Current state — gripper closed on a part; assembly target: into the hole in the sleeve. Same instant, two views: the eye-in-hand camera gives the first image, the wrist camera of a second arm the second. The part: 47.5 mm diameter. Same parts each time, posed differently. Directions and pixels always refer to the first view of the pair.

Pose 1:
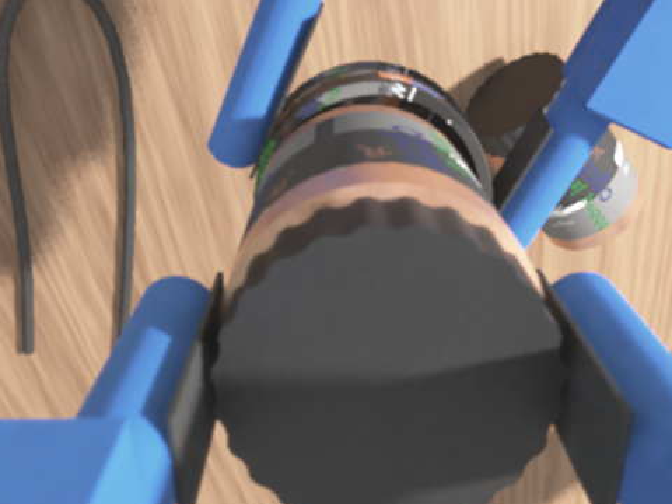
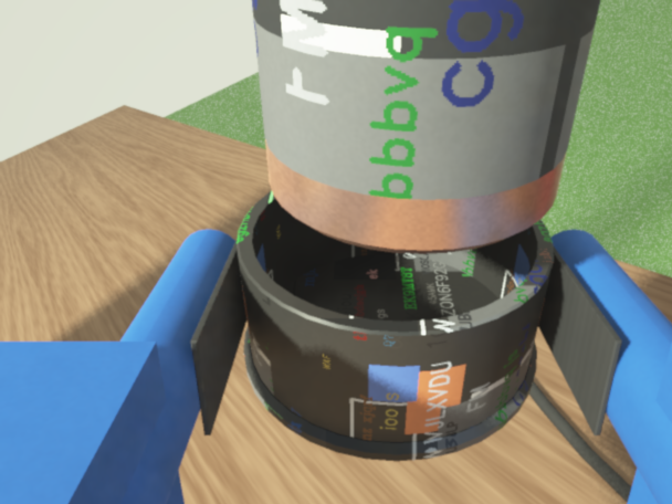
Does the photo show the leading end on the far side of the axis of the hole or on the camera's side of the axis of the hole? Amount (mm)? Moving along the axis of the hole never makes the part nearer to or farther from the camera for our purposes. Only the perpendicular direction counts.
camera's side, 1.5 mm

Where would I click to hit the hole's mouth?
(372, 205)

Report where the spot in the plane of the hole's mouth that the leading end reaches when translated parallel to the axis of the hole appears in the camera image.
(362, 200)

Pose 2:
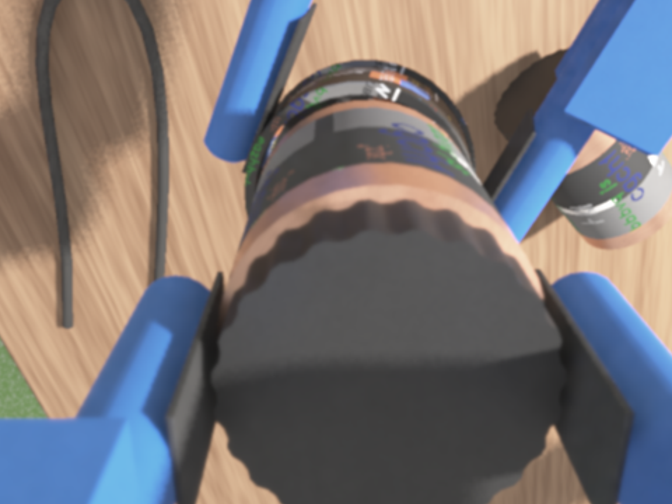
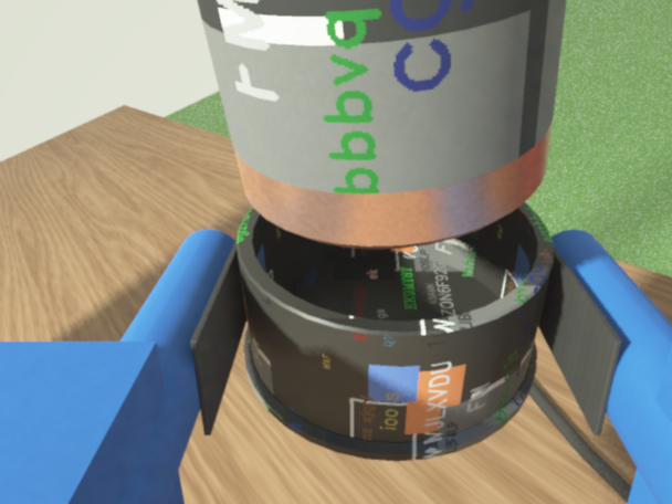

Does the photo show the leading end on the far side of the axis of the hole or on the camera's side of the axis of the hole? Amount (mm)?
camera's side, 3.5 mm

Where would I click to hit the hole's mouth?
(358, 202)

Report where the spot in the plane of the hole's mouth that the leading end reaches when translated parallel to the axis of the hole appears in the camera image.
(368, 190)

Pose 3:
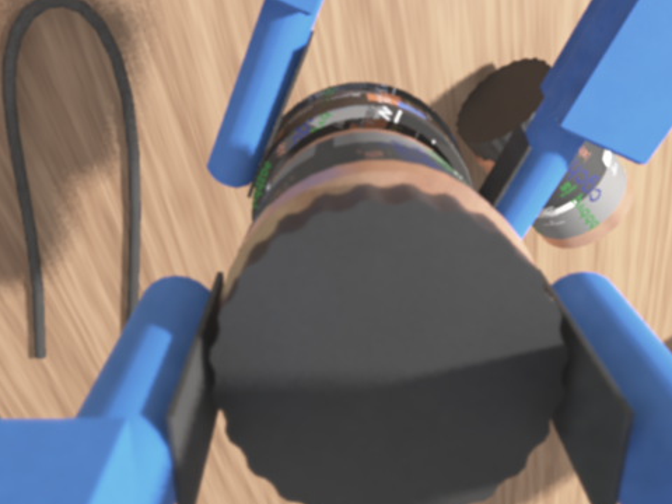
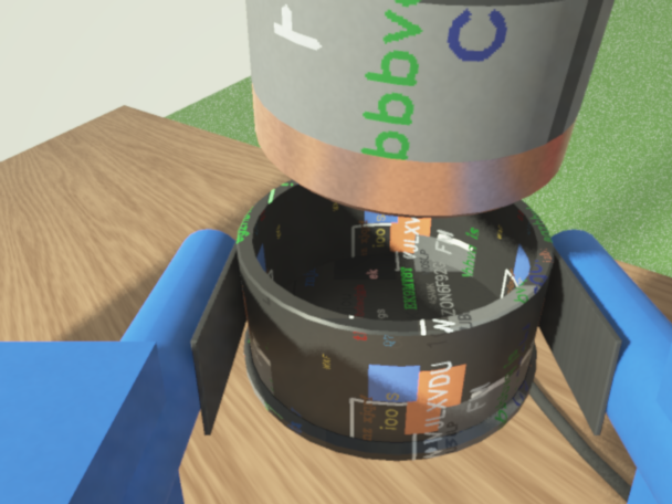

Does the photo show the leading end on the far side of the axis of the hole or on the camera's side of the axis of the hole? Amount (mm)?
camera's side, 2.6 mm

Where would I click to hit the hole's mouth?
(363, 220)

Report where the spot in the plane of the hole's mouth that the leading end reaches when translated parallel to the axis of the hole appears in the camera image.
(361, 210)

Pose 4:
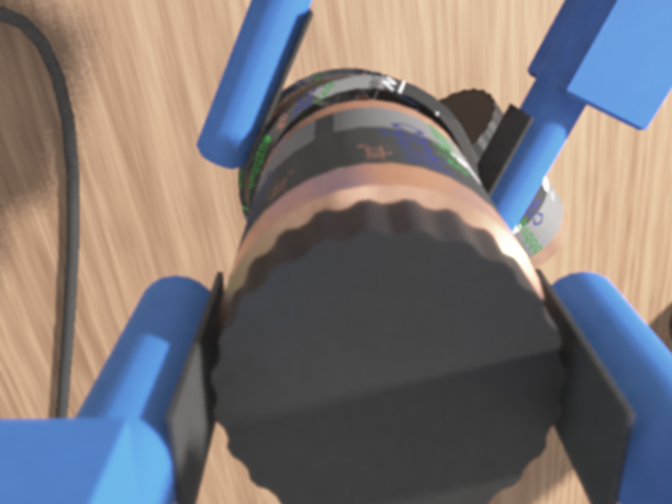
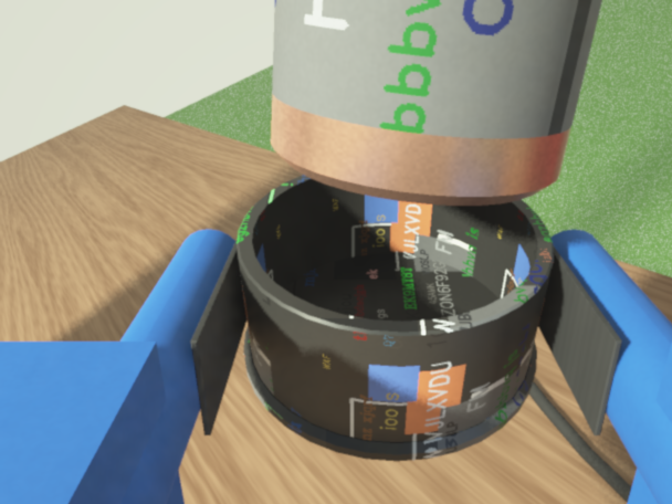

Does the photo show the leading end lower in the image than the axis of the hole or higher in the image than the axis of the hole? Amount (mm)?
lower, 0.1 mm

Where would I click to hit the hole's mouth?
(366, 198)

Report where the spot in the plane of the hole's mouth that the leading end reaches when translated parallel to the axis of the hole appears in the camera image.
(353, 198)
